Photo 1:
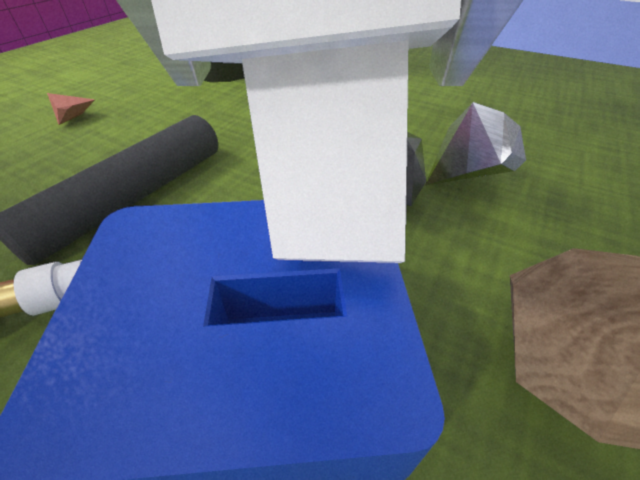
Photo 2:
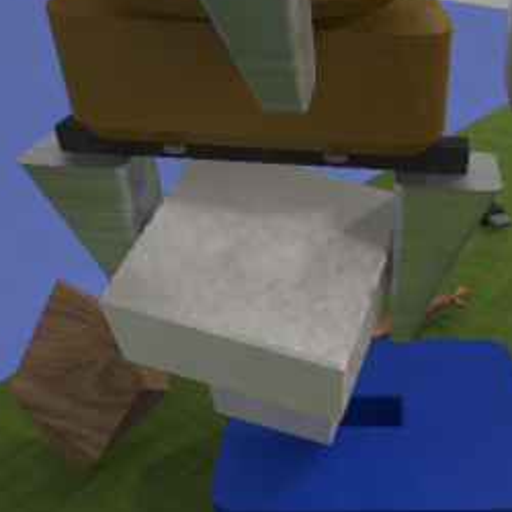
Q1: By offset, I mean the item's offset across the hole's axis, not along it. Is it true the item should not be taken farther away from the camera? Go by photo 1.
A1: Yes
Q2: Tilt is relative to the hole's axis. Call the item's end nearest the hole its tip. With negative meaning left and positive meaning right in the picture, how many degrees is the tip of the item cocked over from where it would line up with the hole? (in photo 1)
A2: 4°
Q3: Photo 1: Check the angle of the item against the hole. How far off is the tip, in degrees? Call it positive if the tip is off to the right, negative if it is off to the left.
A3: +4°
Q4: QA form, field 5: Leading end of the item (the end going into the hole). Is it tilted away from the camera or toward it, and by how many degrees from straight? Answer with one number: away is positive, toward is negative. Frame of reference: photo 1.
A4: -21°
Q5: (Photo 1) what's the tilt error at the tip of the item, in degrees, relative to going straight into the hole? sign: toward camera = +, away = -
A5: +21°
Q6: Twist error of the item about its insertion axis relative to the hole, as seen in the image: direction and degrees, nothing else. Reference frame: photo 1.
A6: clockwise 16°
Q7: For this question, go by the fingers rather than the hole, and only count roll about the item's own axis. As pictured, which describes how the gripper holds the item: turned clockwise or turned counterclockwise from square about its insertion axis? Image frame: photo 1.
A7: It's held turned clockwise from square.
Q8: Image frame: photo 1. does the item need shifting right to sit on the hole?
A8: no
